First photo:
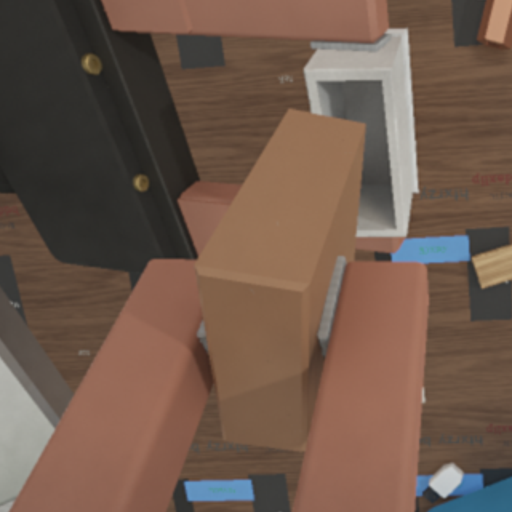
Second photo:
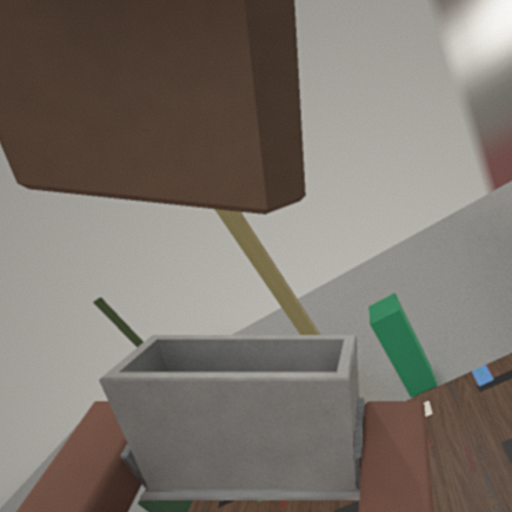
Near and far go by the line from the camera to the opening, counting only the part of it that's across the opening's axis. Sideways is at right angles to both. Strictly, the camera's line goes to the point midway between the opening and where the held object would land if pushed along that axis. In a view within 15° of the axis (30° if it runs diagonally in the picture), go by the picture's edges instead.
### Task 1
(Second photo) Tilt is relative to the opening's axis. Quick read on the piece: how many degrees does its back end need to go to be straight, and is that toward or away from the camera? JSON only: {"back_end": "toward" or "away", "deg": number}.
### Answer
{"back_end": "away", "deg": 3.0}
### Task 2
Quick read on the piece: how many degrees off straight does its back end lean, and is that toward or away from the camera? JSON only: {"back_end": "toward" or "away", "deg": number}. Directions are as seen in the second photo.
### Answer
{"back_end": "toward", "deg": 3.0}
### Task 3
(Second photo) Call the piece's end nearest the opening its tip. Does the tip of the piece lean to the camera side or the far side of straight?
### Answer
It leans to the far side, by 3.0°.
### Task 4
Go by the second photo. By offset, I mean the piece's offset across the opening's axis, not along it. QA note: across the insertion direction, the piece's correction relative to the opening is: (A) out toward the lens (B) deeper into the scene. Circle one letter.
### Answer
B
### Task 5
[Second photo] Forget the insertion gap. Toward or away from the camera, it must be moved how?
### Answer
Away from the camera
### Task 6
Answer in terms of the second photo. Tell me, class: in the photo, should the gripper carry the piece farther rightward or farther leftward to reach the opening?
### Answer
It should carry it farther rightward.
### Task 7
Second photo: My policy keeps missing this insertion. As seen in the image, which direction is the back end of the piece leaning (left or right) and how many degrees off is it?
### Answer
Right, 2.2 degrees
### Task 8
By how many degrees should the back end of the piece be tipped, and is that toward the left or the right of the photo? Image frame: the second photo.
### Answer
2.2°, toward the left.
